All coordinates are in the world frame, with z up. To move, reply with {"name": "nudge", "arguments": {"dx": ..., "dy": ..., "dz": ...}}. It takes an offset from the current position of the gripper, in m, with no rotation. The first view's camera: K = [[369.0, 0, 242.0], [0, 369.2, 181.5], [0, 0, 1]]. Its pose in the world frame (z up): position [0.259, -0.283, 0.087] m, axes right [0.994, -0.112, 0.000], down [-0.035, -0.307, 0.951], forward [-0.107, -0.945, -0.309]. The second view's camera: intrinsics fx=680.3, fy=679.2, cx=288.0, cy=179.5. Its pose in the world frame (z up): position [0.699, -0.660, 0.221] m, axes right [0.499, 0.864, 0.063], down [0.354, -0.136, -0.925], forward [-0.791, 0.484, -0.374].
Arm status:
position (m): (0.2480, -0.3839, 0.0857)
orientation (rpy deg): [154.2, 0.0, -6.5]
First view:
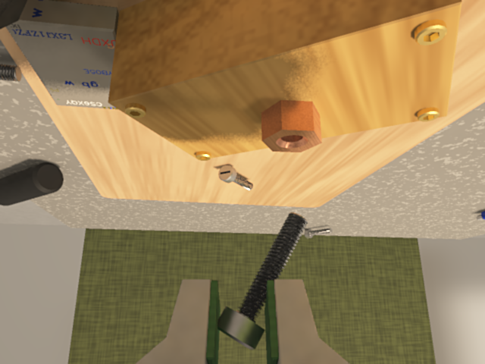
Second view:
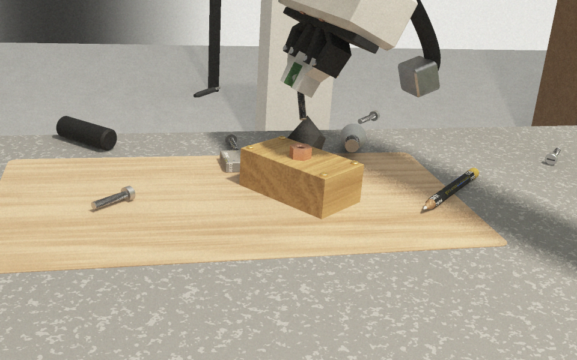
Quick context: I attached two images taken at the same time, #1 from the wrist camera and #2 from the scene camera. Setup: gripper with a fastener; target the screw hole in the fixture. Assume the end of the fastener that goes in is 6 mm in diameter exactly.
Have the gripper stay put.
{"name": "nudge", "arguments": {"dx": 0.0000, "dy": 0.0000, "dz": 0.0000}}
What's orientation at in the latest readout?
[154.2, 0.0, -6.5]
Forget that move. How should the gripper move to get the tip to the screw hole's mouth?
{"name": "nudge", "arguments": {"dx": -0.0009, "dy": 0.0003, "dz": -0.0229}}
